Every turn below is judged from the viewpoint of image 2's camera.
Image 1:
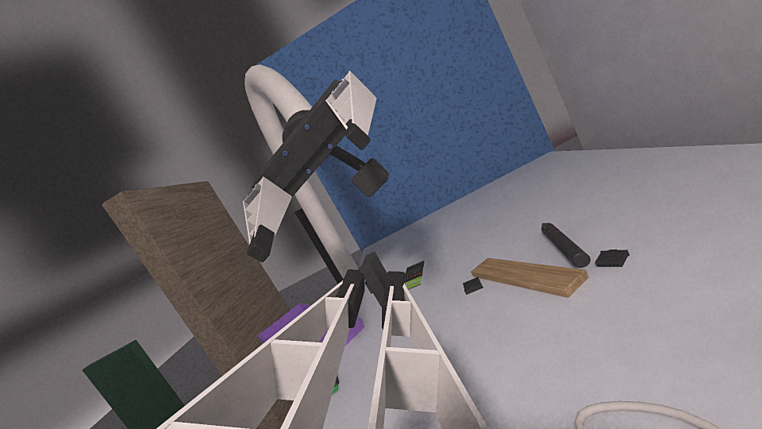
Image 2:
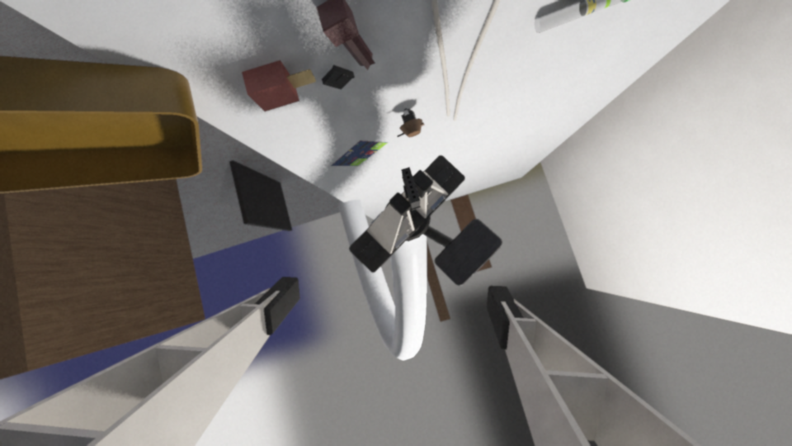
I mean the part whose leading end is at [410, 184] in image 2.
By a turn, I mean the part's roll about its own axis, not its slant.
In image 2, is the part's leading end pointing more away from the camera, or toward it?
toward
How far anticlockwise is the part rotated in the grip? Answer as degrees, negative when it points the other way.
-29
